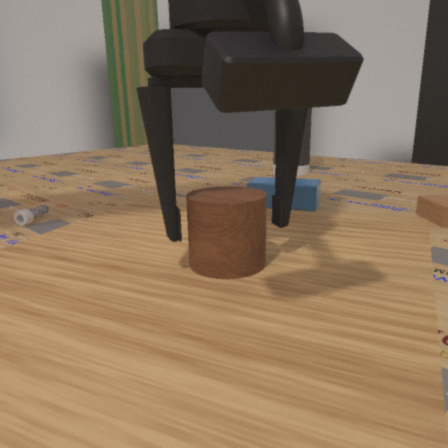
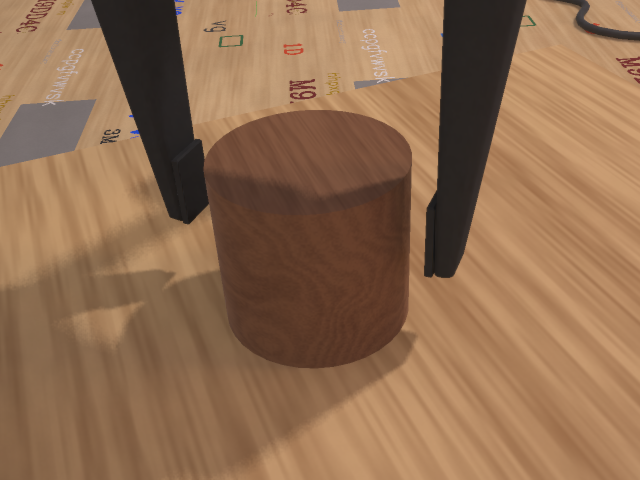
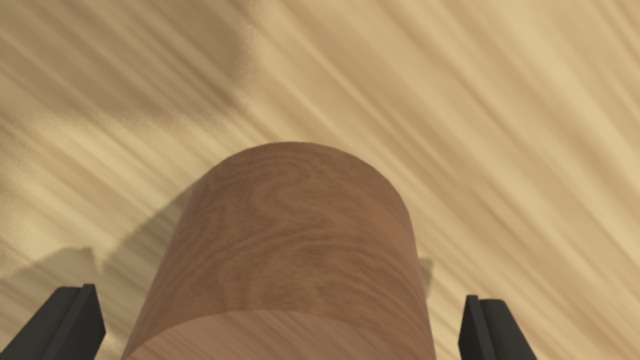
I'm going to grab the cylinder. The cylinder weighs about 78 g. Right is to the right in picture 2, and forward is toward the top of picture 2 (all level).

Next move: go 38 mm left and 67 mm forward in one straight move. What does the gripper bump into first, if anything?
The cylinder
